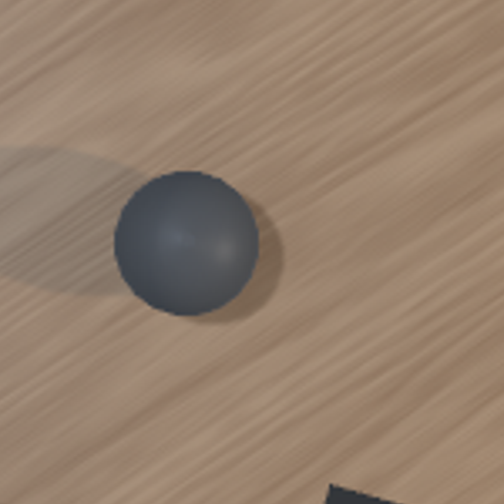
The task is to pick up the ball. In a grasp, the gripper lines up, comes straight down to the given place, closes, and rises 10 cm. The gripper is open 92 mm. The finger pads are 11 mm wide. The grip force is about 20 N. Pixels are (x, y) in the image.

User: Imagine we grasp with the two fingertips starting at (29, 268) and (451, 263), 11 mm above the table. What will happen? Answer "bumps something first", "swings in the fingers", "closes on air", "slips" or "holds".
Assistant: holds
